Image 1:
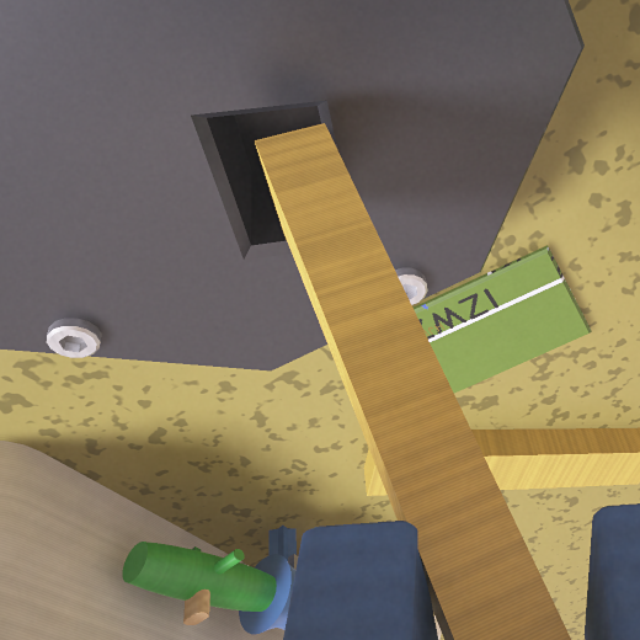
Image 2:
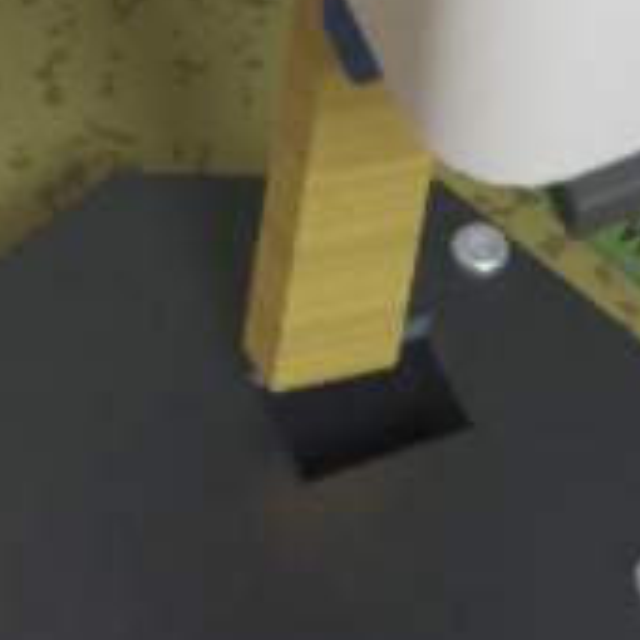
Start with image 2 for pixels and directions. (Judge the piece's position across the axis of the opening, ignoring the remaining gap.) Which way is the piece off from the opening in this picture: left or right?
left
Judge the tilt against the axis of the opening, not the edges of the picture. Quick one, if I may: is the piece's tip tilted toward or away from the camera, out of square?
Toward
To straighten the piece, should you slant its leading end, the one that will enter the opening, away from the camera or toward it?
away
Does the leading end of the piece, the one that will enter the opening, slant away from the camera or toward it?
toward
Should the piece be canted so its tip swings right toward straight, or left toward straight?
Right
